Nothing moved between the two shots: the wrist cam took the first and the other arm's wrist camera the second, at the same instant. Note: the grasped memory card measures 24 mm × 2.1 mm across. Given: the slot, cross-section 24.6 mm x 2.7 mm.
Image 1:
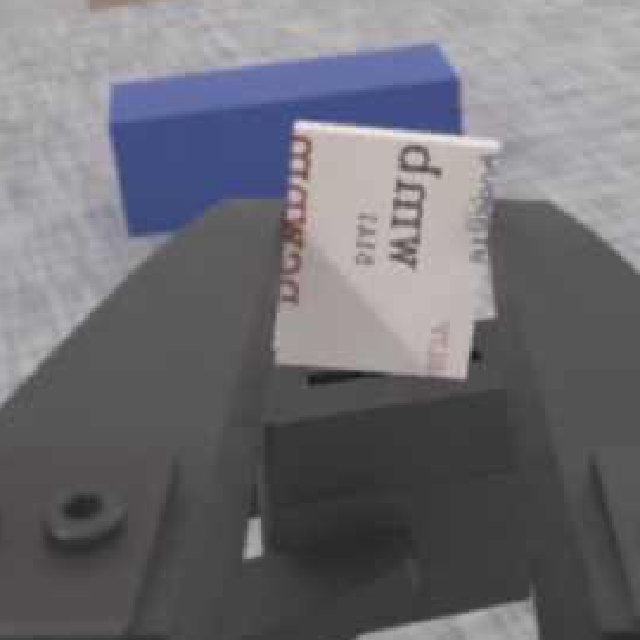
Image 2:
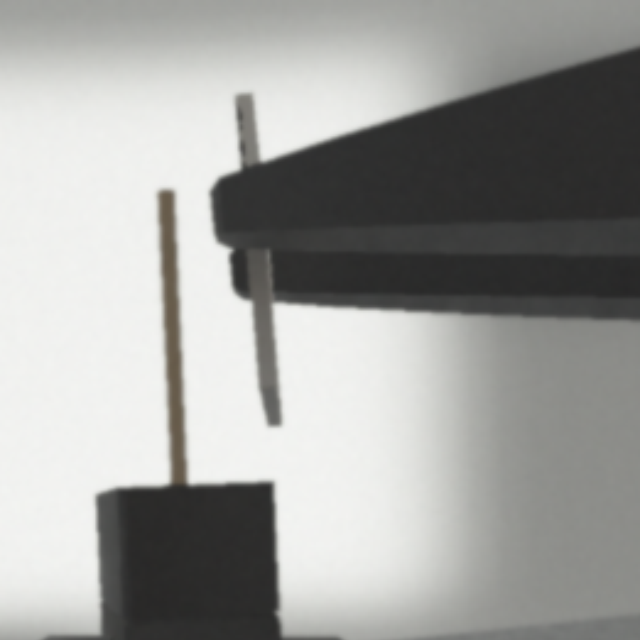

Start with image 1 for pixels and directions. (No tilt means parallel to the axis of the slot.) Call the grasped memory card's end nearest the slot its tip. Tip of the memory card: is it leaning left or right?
Left.

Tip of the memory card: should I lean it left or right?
Right.

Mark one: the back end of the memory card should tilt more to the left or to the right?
left

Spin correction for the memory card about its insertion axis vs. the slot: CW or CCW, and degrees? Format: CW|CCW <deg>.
CCW 13.5

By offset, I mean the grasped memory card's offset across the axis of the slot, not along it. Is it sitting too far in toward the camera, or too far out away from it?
Too far in toward the camera

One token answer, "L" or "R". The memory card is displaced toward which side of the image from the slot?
L

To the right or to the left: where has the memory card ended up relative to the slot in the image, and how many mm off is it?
To the left, 3.2 mm

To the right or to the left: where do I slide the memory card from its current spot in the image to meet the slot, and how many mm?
To the right, 3.2 mm

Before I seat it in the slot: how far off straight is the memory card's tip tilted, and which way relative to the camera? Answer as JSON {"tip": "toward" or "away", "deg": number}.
{"tip": "toward", "deg": 2.5}

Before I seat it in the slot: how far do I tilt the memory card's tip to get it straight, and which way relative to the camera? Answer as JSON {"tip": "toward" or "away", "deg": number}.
{"tip": "away", "deg": 2.5}
